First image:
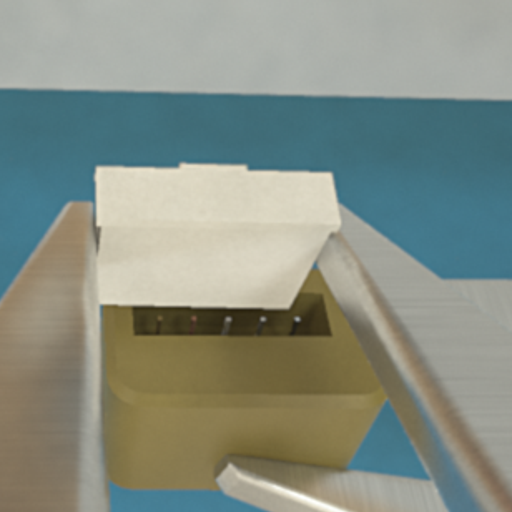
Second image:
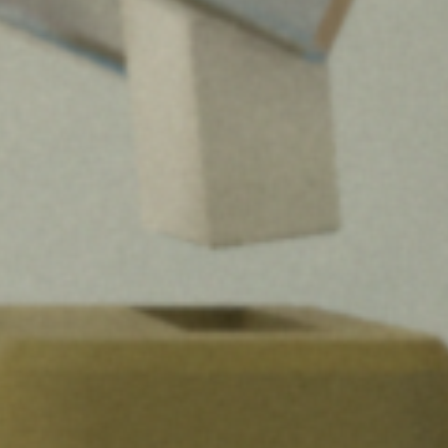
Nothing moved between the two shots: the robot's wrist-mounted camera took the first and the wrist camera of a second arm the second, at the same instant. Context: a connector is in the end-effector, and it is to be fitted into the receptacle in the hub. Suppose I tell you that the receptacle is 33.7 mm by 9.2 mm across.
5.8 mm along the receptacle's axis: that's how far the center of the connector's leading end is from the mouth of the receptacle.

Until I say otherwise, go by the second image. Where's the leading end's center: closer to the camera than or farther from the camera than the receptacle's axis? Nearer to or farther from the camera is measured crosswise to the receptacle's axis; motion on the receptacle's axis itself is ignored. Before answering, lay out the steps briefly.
The second image: leading end at [231, 230], receptacle at [219, 317]
The first image: leading end at [188, 284], receptacle at [229, 313]
Let g be the gap along the axis, d the offset away from the second image's camera, and s the offset to the right in the second image
s ≈ 0.6 mm
In the second image it looks 6.2 mm out along the axis: 1.0 g + 0.05 d = 6.2
In the first image it looks -7.9 mm across the axis (right is positive): -0.99 d - 0.16 s = -7.9
Solving: g = 5.8 mm, d = 7.9 mm
=> farther
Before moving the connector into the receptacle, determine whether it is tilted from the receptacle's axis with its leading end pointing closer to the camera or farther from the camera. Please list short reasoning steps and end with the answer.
If it were straight, the connector would be seen about 89° from end-on
It's seen about 86° from end-on
Its tail end leans 89 - 86 = 3° closer to the camera, so its leading end points farther from the camera
=> farther
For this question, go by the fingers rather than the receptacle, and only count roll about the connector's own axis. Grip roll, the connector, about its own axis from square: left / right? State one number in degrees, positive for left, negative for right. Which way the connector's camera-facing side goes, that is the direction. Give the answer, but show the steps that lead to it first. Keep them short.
Across its leading end, its midline runs from [172, 238] to [290, 222]
Square in the fingers, that would run from [172, 239] to [290, 222]
So it's rolled about 0°
=> 0
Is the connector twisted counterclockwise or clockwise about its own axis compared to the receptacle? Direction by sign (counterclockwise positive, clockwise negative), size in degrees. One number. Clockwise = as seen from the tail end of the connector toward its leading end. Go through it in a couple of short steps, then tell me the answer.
Across its leading end, its midline runs from [172, 238] to [290, 222]
Matched to the receptacle, that would run from [172, 238] to [290, 222]
So it's rolled about 0°
=> 0
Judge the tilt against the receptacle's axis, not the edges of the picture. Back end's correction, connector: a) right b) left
a
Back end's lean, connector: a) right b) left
b
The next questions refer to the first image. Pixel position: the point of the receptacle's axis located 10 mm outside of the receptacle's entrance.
[239, 278]
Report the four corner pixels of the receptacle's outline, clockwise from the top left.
[131, 291], [322, 293], [332, 336], [133, 335]
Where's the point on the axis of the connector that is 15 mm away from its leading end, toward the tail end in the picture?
[203, 237]
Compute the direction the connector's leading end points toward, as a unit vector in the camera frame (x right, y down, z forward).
[-0.03, 0.53, 0.85]
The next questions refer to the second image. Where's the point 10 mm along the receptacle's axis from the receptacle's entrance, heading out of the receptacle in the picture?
[225, 167]
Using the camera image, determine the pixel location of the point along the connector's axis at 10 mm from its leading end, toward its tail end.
[218, 87]
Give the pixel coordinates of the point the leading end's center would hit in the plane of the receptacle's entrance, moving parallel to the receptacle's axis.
[228, 312]
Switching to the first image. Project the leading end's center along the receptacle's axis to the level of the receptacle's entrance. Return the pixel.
[184, 304]
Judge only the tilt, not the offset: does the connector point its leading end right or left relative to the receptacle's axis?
left
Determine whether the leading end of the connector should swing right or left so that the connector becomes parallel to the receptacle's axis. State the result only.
right
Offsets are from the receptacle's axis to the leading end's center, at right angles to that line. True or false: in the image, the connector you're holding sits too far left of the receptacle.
True
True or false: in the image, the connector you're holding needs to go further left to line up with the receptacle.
False
